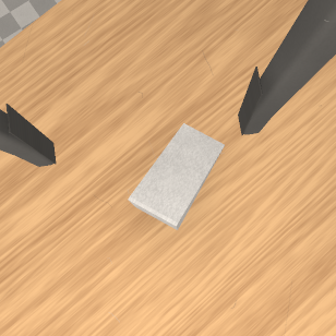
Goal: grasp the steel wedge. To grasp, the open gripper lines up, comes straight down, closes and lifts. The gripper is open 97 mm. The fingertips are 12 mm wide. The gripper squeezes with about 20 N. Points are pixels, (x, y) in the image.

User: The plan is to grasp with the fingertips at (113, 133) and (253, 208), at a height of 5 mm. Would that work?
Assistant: Yes.
